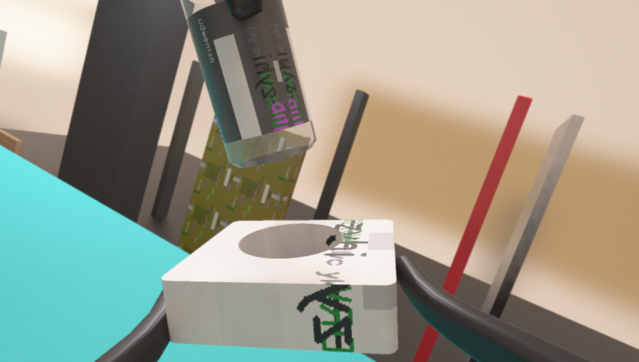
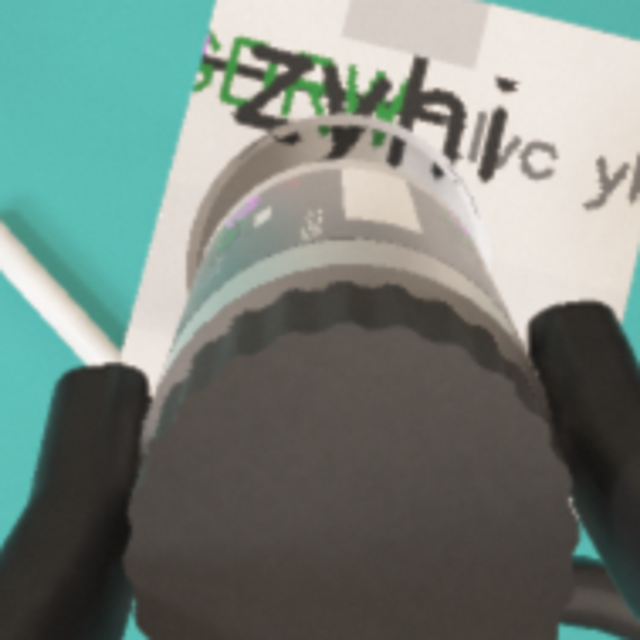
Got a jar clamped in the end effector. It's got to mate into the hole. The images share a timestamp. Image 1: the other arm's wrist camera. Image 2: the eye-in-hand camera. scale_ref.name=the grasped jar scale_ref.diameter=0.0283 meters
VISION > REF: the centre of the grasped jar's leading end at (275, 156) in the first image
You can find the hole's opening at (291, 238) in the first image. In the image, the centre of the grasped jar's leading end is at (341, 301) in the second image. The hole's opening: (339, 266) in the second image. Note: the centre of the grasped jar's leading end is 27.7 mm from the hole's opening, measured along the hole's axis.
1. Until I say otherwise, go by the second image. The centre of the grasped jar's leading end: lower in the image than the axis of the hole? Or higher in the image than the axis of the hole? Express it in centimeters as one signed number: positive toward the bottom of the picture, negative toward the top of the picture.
0.3

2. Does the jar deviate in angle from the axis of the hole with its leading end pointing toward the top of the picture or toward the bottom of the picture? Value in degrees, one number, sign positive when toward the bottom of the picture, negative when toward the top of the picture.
-11

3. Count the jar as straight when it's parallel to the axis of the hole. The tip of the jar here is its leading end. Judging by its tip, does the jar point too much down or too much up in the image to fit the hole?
up
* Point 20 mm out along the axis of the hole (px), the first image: (286, 179)
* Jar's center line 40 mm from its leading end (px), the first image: (239, 26)
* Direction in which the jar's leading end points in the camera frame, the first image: [0.24, 0.95, 0.20]
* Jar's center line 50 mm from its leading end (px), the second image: (349, 461)
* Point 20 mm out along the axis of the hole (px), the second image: (338, 268)
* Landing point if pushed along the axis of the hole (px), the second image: (341, 294)
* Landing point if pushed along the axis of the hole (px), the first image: (281, 239)

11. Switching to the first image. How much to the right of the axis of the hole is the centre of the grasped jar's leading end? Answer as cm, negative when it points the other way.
-0.3

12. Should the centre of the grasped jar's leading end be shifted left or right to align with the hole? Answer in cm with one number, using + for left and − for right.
-0.3
